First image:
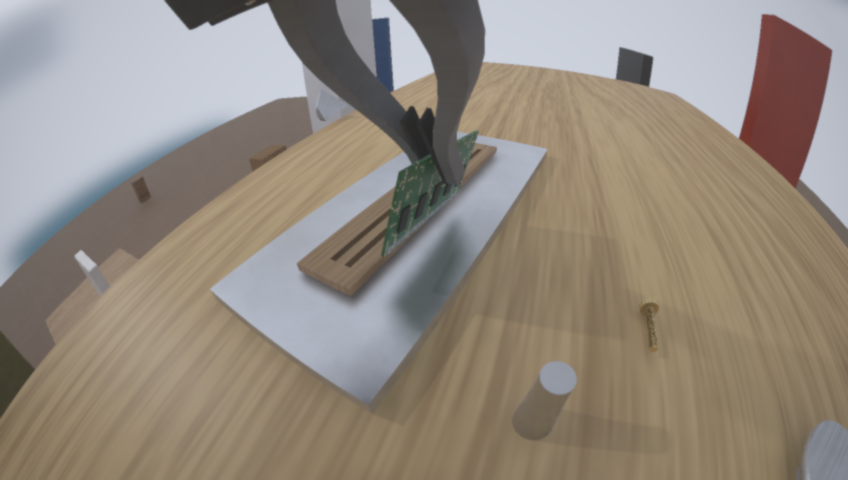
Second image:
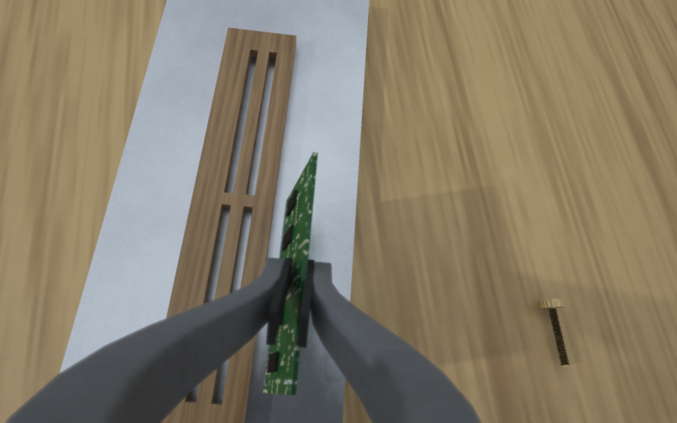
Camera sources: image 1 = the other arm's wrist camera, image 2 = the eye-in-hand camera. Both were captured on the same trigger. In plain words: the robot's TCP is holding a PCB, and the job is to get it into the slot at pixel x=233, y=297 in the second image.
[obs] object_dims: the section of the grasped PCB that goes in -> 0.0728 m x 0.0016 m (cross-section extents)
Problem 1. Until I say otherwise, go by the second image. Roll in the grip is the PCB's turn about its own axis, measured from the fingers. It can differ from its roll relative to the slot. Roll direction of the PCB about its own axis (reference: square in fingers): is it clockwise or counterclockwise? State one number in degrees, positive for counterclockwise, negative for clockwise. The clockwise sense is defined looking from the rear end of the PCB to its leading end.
1

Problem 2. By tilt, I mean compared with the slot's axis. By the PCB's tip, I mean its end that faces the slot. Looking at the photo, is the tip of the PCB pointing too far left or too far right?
It's pointing too far left.

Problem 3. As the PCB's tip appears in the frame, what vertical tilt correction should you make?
Tip tilted up

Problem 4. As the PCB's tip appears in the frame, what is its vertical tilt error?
Tip tilted down

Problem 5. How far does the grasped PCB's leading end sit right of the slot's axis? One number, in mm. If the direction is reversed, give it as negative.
17

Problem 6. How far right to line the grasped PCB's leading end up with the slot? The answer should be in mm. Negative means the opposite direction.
-17

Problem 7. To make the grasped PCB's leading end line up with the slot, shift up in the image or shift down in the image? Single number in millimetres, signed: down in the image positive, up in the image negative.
3

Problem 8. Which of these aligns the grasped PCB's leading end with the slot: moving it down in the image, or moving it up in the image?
Down
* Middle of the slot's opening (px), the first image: (393, 224)
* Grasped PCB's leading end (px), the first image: (425, 219)
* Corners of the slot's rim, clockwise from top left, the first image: (344, 265), (426, 191), (432, 193), (350, 267)
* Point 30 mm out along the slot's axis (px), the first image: (388, 171)
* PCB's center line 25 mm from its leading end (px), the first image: (438, 177)
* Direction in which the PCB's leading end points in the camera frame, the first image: [-0.23, 0.74, 0.63]
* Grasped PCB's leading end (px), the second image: (277, 287)
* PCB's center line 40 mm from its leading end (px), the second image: (305, 258)
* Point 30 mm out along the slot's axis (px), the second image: (217, 284)
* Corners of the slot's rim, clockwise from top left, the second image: (243, 206), (252, 207), (221, 404), (211, 403)
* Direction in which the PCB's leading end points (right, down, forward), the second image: [-0.34, 0.37, 0.86]
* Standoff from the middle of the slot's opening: 5 mm
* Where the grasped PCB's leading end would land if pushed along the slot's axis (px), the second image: (278, 289)
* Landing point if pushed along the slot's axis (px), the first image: (425, 228)

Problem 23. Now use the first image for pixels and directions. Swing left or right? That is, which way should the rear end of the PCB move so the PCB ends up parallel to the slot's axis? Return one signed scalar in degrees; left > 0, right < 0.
15

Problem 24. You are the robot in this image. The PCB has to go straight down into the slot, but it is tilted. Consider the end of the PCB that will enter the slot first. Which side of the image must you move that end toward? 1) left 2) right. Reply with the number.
2

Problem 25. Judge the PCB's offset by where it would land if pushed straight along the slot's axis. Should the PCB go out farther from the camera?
Yes
